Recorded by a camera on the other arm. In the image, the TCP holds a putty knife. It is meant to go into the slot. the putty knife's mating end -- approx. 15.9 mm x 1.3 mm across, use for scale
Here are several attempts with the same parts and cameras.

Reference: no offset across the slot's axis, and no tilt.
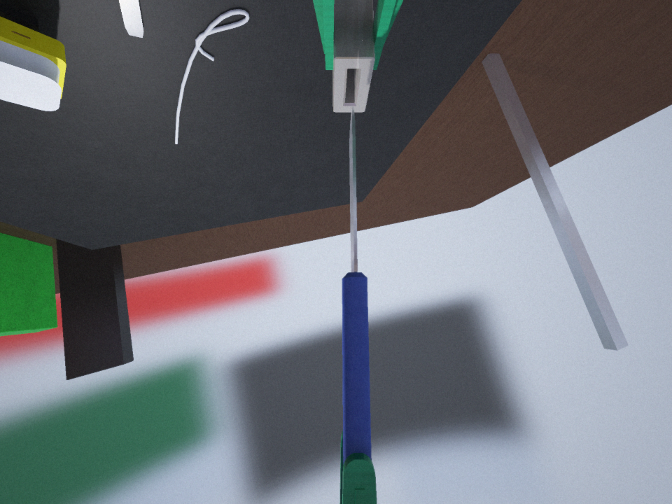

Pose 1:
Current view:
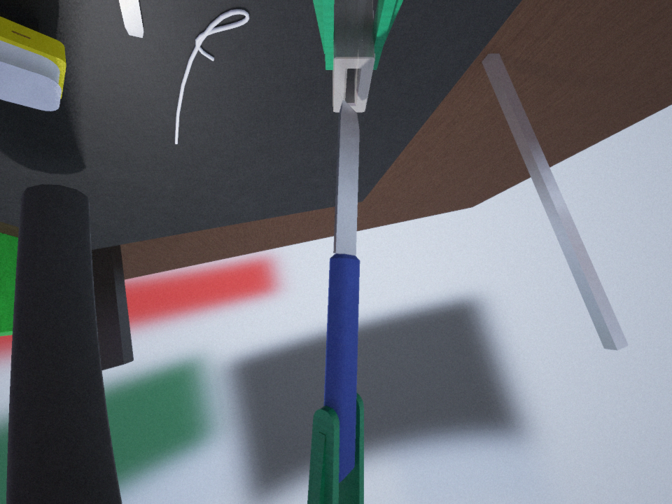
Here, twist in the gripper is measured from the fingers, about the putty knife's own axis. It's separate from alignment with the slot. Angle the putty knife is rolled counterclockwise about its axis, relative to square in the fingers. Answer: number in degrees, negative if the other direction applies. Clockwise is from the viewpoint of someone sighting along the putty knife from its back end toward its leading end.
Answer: -1
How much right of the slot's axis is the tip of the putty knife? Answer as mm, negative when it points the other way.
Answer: -0.7
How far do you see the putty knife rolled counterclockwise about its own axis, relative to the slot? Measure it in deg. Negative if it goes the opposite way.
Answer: 37
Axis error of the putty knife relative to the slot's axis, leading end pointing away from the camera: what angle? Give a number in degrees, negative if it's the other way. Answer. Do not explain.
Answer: -3
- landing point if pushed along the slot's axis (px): (350, 97)

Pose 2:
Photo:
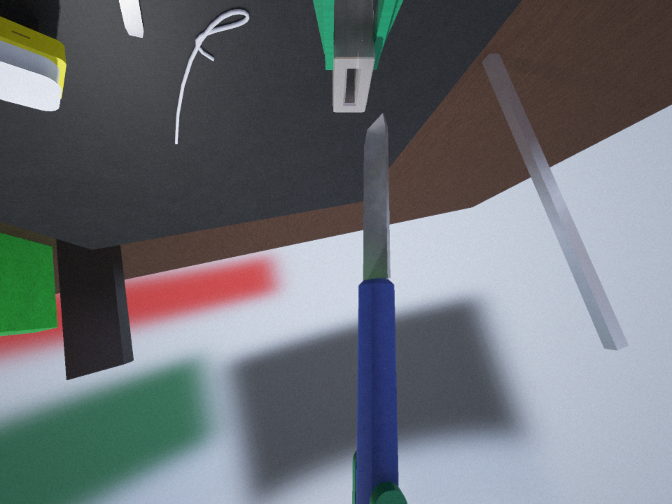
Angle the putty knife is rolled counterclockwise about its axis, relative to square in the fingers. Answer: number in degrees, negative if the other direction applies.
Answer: -15
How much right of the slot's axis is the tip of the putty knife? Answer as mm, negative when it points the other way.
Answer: 10.1
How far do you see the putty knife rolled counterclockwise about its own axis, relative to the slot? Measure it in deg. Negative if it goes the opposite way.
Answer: -25
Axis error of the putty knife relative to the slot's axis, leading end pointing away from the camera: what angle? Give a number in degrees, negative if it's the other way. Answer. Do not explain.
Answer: 4
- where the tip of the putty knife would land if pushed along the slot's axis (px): (374, 89)

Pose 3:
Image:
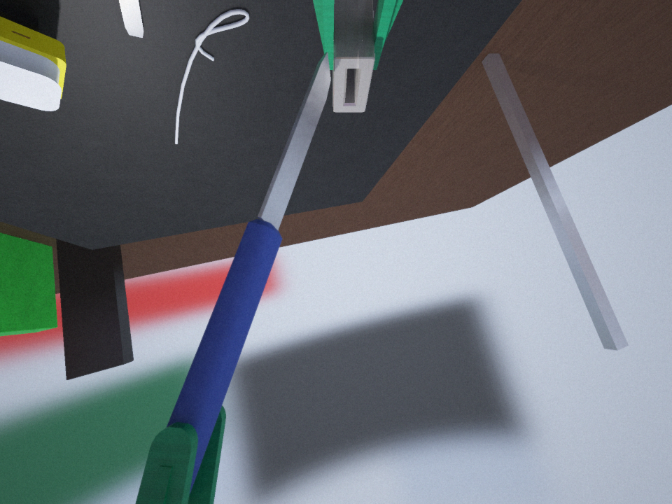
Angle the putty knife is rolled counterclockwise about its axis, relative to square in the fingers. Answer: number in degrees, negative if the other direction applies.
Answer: 5
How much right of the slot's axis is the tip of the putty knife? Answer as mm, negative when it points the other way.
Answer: -9.5
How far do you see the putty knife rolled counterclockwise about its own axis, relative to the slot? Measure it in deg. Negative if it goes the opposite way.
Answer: 7
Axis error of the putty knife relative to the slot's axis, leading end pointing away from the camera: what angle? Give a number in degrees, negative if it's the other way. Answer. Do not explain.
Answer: 4
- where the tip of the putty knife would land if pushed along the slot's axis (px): (328, 63)

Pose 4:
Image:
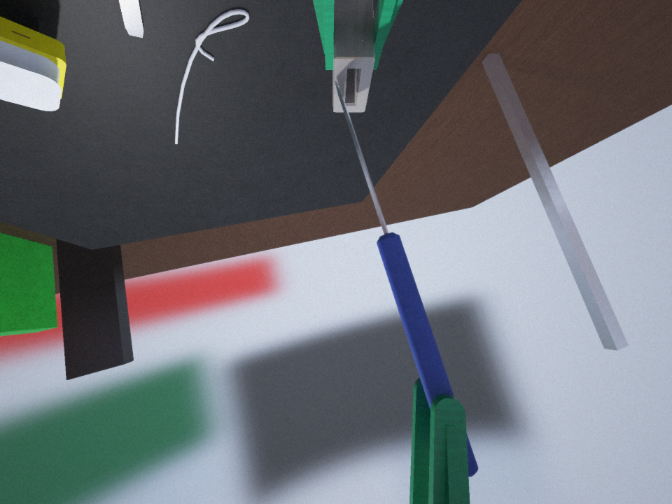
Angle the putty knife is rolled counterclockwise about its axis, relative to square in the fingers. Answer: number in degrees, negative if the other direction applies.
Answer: 18
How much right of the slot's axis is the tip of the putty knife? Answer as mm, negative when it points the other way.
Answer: -5.6
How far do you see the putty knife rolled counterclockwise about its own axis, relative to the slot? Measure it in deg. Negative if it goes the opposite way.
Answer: 18
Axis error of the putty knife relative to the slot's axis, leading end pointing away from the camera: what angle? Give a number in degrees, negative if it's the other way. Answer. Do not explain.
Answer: -2
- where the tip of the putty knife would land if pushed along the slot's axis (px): (338, 88)

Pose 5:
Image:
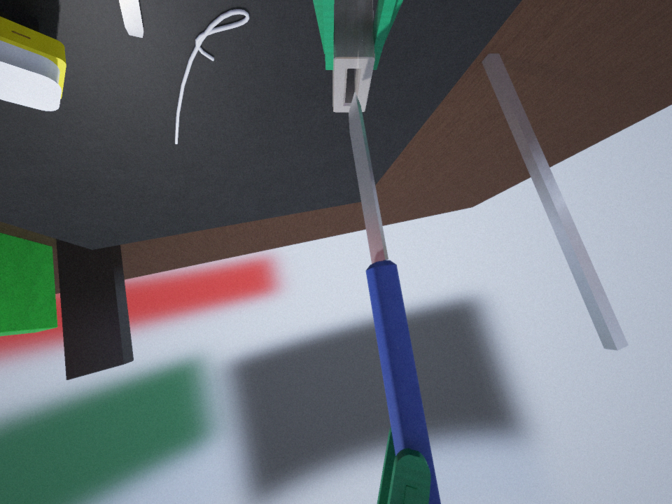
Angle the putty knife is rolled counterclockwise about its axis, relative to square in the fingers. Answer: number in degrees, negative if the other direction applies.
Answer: -15
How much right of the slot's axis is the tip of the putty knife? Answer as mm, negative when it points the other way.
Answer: 0.2
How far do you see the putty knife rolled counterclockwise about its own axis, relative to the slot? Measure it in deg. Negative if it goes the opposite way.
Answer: -8
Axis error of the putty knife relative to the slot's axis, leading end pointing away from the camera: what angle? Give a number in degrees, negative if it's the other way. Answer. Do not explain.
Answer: 0
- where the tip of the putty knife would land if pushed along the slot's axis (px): (351, 82)

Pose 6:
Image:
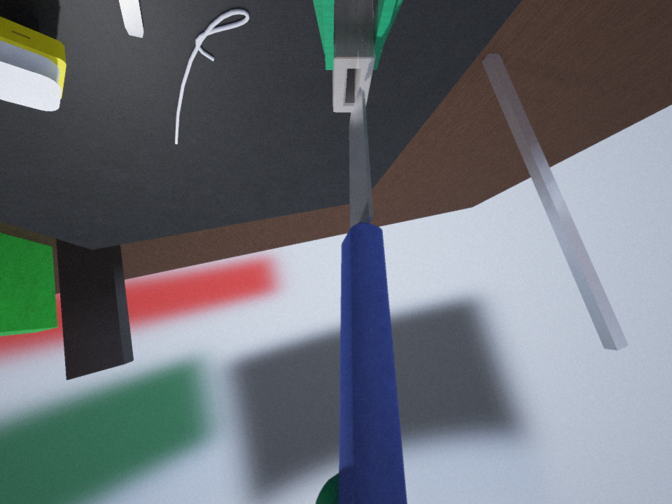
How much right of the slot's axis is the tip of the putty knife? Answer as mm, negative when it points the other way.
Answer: 1.9
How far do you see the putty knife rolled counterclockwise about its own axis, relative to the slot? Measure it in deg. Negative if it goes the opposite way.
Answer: -14
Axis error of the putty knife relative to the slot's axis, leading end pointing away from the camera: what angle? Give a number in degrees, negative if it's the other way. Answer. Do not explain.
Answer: 21
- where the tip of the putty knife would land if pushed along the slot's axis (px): (355, 83)

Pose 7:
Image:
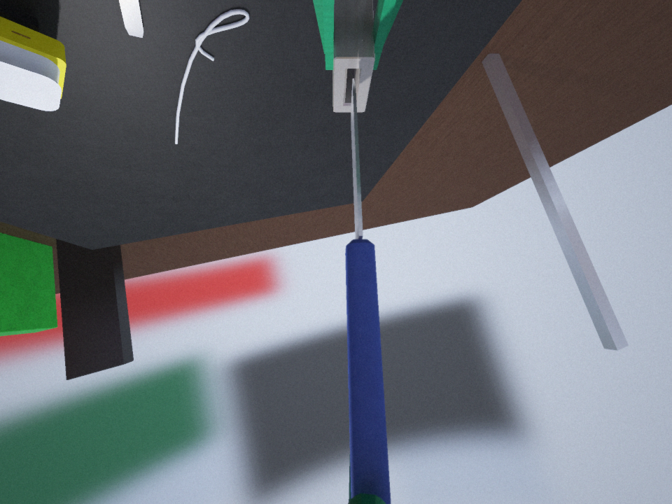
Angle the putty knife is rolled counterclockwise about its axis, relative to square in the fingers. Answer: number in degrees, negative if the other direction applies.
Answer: -6
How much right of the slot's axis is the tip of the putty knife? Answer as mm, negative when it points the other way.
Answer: 0.5
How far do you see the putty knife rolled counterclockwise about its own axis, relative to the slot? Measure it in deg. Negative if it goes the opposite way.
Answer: 2
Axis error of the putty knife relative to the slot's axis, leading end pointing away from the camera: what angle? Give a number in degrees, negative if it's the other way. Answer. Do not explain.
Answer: 9
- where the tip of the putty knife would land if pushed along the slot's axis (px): (352, 80)
